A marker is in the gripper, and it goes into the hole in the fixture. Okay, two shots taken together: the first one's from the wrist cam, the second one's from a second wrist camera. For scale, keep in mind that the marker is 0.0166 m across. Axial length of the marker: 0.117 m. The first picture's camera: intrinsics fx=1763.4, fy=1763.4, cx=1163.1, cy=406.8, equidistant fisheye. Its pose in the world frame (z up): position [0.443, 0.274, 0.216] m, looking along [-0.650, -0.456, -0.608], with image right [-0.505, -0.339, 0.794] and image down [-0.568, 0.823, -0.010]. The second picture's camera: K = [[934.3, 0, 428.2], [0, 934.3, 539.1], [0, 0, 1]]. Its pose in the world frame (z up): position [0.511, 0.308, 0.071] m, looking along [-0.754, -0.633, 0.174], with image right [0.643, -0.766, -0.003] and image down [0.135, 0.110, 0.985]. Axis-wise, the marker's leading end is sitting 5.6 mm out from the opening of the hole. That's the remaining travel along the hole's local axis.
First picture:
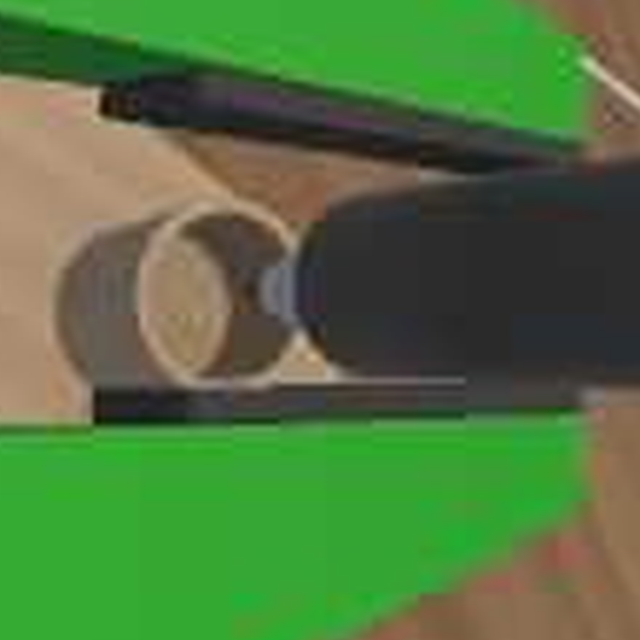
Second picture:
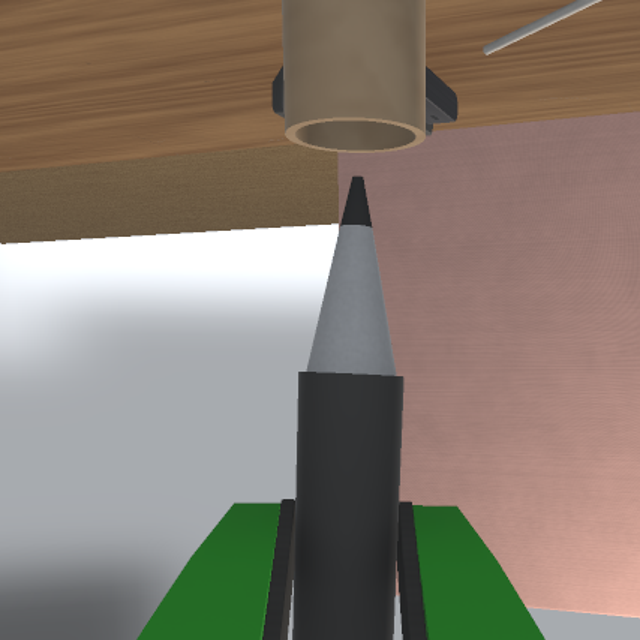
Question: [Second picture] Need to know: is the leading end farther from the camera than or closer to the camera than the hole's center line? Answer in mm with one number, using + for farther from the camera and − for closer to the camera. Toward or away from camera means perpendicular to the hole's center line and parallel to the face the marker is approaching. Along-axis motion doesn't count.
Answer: 1

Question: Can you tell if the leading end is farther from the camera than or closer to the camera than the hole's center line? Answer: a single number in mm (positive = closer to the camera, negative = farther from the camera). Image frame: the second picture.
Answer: -1

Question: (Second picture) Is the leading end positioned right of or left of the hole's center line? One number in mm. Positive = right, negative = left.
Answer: 0

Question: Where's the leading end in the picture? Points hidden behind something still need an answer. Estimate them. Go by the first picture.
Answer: (253, 291)

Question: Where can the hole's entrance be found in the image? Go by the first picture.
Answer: (226, 297)

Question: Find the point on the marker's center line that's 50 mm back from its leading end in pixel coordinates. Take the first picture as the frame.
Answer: (484, 279)

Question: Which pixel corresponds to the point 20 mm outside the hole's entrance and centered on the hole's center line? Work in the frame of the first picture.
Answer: (301, 284)

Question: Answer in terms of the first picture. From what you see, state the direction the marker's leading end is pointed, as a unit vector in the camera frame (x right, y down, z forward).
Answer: [-0.79, -0.03, 0.62]

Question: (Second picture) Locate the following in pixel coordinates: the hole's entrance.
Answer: (355, 136)

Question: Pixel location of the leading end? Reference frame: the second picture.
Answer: (357, 177)

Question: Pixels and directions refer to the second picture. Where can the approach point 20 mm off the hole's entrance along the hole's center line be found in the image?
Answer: (357, 274)

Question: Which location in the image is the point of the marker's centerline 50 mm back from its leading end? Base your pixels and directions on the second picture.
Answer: (347, 503)

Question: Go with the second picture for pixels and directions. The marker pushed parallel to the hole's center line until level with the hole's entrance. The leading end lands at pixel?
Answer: (357, 137)

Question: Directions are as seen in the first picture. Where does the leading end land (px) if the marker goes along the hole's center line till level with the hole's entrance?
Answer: (233, 294)

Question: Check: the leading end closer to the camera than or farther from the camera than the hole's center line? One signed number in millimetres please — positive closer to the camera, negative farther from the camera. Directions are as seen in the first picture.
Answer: -1

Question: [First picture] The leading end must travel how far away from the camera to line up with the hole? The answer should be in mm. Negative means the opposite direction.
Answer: -1

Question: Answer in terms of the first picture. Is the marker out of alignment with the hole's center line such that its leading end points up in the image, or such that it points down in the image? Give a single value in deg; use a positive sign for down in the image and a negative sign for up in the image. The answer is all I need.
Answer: -2

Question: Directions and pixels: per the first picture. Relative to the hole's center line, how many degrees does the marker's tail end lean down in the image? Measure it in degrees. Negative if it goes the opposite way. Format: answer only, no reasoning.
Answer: 2
